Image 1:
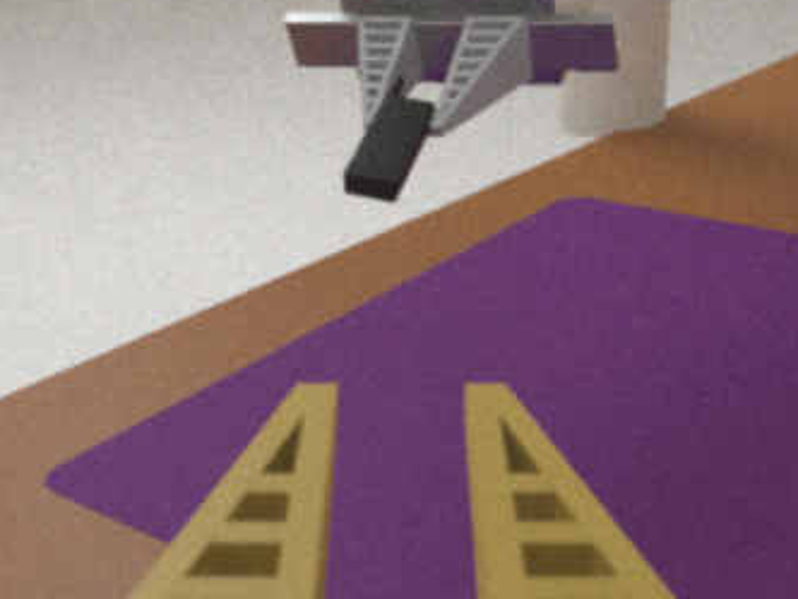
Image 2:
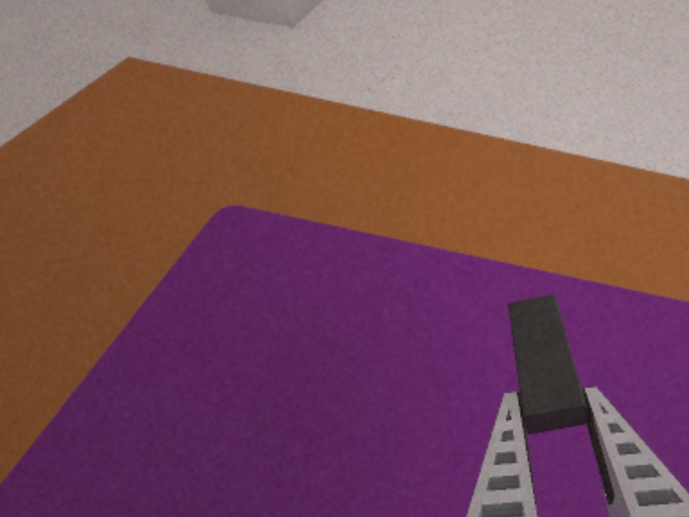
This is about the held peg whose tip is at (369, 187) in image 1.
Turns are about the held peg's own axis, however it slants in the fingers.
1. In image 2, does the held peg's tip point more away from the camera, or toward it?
Away

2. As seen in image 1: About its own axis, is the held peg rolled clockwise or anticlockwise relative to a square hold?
Clockwise
